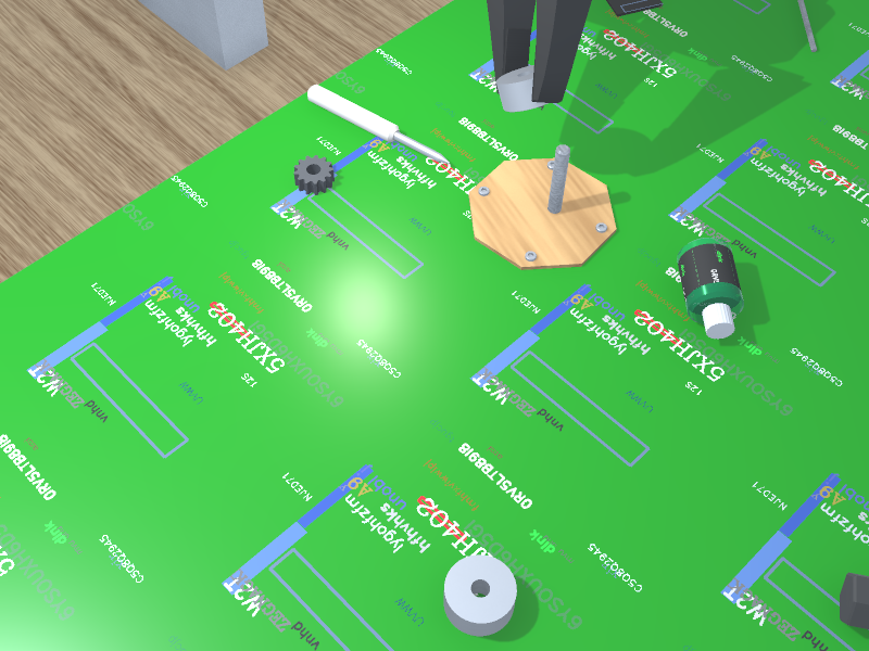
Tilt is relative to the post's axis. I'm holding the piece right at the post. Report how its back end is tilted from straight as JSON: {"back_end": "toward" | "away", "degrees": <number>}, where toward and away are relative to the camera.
{"back_end": "away", "degrees": 28}

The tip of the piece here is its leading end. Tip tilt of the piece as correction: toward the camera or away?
As correction, the tip should be tilted 28° away from the camera.

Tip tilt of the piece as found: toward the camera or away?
As found, the tip is tilted 28° toward the camera.

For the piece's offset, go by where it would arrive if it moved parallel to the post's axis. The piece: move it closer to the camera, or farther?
Closer

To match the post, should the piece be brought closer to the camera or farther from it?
Closer

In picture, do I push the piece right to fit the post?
Yes

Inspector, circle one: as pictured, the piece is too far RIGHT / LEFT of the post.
Left

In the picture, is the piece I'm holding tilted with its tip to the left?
No

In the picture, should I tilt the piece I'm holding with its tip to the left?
Yes
